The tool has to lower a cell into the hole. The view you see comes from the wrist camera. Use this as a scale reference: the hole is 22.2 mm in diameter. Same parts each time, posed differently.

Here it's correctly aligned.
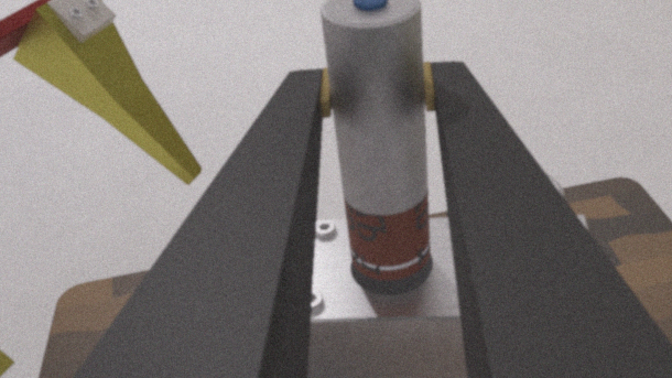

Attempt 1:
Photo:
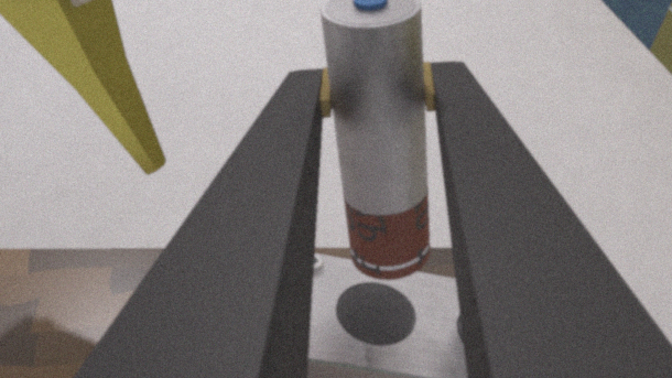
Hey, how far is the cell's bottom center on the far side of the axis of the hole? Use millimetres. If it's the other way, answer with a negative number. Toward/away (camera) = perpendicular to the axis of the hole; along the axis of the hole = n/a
5
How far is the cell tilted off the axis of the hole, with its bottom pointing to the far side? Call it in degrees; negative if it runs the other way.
4
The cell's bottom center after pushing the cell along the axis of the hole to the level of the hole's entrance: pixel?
(377, 298)

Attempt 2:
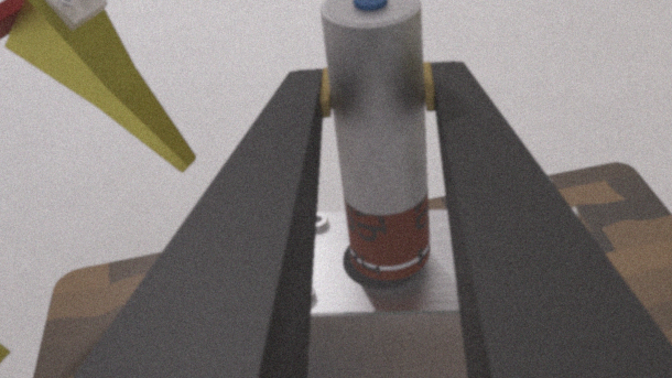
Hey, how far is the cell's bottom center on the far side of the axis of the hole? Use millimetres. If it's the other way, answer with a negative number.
-2
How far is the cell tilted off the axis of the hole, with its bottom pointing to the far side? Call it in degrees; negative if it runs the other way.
-2
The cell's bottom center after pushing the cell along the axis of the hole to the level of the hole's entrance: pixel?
(391, 260)

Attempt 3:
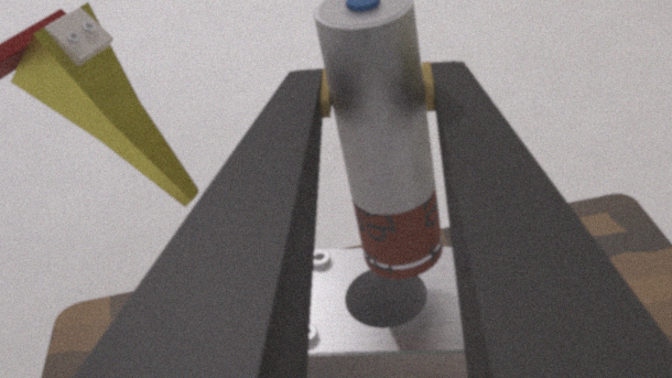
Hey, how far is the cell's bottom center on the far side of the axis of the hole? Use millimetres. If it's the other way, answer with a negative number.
4
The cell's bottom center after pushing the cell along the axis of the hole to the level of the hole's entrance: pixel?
(405, 283)

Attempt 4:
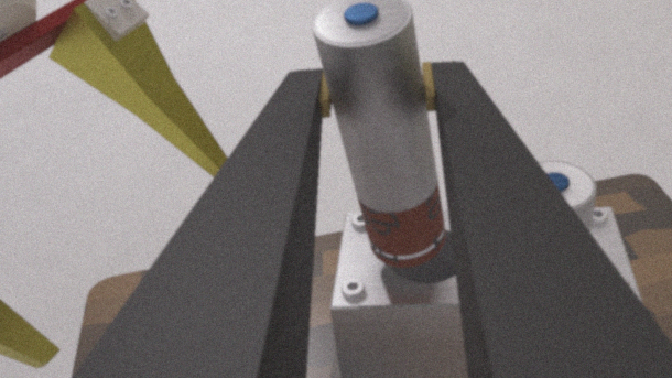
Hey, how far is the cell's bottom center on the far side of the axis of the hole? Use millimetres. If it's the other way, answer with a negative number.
0
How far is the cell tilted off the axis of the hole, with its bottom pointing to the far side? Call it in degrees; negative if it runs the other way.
7
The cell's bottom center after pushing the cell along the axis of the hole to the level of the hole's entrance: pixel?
(409, 255)

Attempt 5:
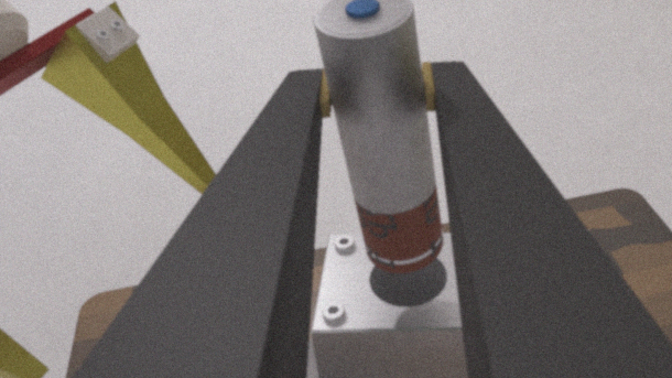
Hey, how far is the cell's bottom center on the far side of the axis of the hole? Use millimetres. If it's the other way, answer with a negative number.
-3
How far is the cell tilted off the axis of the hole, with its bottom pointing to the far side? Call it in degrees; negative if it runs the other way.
4
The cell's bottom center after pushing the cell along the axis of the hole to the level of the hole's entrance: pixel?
(407, 284)
